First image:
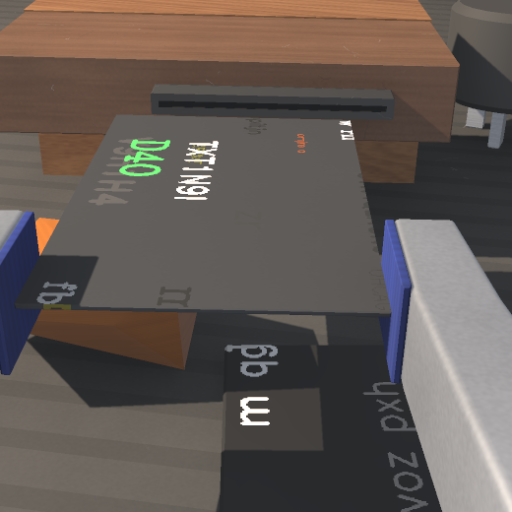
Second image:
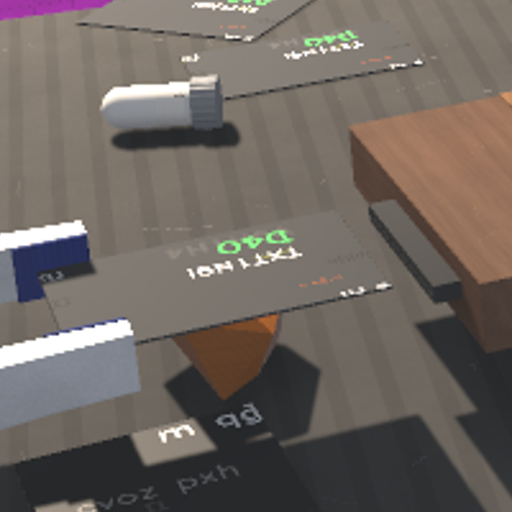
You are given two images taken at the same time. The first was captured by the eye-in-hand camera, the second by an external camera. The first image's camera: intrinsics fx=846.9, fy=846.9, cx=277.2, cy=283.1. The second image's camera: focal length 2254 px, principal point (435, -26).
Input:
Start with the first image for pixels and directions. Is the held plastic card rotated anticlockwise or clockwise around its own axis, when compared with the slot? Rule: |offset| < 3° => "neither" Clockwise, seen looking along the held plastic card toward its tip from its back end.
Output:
neither

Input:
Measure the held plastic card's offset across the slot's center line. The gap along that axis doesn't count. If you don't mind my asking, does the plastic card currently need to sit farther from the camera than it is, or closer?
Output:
closer

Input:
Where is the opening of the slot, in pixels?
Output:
(272, 106)

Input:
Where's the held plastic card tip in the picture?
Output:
(233, 118)

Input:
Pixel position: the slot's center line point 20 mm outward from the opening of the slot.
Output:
(271, 134)

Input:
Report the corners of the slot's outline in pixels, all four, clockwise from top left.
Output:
(161, 100), (383, 106), (383, 112), (161, 107)

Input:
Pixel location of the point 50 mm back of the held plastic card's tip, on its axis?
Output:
(219, 207)

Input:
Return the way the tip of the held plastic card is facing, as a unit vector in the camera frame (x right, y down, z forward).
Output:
[0.00, -0.49, 0.87]

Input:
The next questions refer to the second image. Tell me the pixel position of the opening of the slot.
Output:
(400, 252)

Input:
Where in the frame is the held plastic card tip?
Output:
(363, 247)

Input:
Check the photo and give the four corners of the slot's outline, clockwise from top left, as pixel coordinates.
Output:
(371, 213), (430, 289), (431, 294), (371, 218)

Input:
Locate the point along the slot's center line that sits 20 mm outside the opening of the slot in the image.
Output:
(329, 267)

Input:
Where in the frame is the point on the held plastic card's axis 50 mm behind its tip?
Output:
(185, 285)

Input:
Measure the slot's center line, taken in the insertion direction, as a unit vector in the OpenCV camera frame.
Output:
[0.94, -0.17, 0.28]

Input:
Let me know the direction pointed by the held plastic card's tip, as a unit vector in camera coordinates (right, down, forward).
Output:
[0.94, -0.17, 0.28]

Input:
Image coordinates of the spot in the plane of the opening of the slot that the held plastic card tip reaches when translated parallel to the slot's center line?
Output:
(390, 241)

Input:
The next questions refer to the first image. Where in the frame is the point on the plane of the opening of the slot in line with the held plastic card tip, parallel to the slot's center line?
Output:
(235, 108)

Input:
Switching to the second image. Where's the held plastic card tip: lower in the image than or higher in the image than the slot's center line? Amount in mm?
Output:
higher, 3 mm
